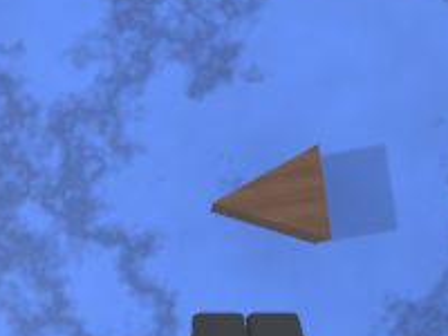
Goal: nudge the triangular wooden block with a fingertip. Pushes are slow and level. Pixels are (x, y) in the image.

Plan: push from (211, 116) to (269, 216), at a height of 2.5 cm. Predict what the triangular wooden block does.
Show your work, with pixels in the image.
In the image, it goes mostly down.
The center of mass is at (281, 200).
The push's line passes left of the center of mass.
Pushing down, left of the center of mass, turns it counterclockwise.
Answer: It slides, and turns counterclockwise by about 65° (seen from above).
